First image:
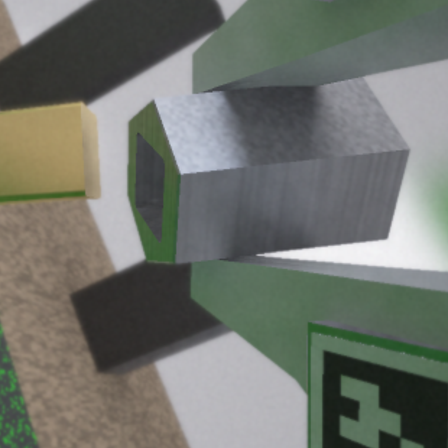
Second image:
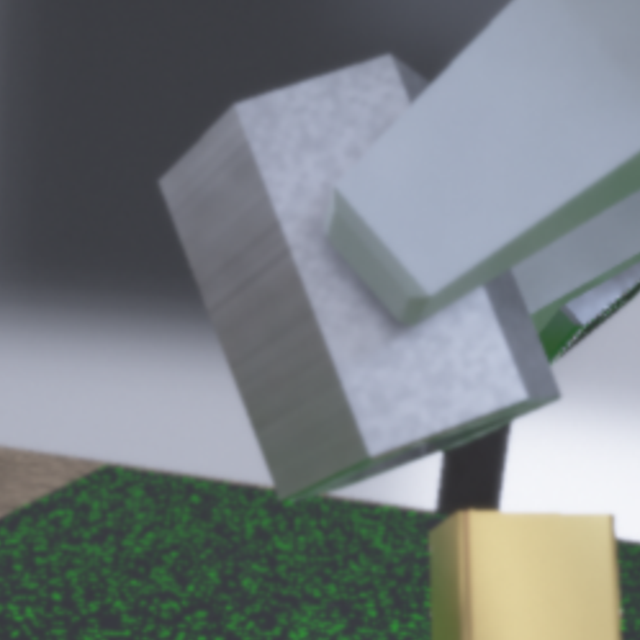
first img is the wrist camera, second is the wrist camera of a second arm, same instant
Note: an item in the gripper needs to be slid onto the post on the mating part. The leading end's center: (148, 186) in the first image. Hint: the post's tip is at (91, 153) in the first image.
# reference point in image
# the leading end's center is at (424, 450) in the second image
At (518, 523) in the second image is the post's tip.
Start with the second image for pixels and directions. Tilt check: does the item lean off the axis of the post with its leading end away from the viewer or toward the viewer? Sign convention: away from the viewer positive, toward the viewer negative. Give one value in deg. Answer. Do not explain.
9
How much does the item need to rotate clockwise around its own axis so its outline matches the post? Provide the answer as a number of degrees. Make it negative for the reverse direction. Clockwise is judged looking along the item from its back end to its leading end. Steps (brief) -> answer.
Across its leading end, its midline runs from (323, 483) to (512, 421)
Matched to the post, that would run from (300, 496) to (544, 406)
So it's rolled about 29° anticlockwise
So: 29
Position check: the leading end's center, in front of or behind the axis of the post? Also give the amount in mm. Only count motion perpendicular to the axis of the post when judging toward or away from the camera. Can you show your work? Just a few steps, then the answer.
The second image: leading end at (424, 450), post at (518, 523)
The first image: leading end at (148, 186), post at (91, 153)
Let g be the gap along the axis, d the offset away from the second image's camera, and s the offset to the right in the second image
s ≈ -7.7 mm
In the second image it looks 6.5 mm out along the axis: 0.99 g - 0.14 d - 0.01 s = 6.5
In the first image it looks 5.6 mm across the axis (down is positive): 0.94 d - 0.35 s = 5.6
Solving: g = 6.9 mm, d = 3.1 mm
So: 3.1 mm behind
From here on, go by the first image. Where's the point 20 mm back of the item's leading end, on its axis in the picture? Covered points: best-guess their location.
(279, 171)
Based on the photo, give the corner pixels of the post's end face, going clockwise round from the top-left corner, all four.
(80, 100), (97, 116), (101, 199), (85, 196)
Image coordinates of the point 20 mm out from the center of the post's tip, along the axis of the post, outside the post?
(243, 139)
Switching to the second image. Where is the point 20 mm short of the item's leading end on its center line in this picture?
(342, 239)
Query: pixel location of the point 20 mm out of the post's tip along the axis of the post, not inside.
(510, 292)
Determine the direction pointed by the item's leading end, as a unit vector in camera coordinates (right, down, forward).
[0.36, 0.93, -0.08]
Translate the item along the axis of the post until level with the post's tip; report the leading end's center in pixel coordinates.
(426, 530)
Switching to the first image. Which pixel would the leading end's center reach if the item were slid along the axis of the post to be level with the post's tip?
(101, 189)
